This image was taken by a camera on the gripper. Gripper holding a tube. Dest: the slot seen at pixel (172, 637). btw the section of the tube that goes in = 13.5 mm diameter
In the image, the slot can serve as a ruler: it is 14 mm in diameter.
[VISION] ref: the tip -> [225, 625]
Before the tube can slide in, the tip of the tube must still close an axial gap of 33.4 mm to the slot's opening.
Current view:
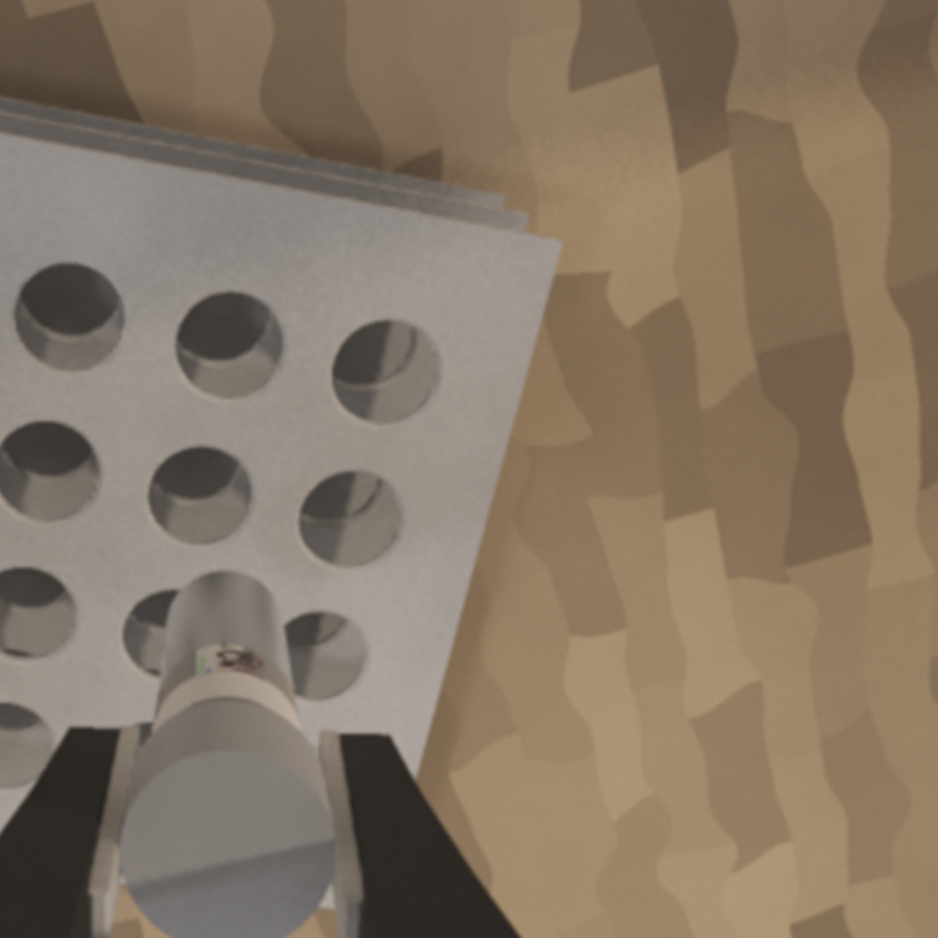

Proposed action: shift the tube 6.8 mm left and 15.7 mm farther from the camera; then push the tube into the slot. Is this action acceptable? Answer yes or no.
No. Tilt the tube's back end 3° right and 11° farther from the camera, pivoting on its tip. Then make that move, and guide it straight in.
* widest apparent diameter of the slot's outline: 101 px
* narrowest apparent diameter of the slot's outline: 91 px
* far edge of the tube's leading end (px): [231, 675]
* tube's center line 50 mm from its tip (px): [226, 758]
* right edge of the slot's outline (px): [222, 630]
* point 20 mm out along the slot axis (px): [180, 702]
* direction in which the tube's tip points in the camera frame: [-0.01, -0.27, 0.96]
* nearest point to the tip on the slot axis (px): [186, 751]
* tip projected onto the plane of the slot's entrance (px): [205, 524]
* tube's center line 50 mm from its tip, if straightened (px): [268, 851]
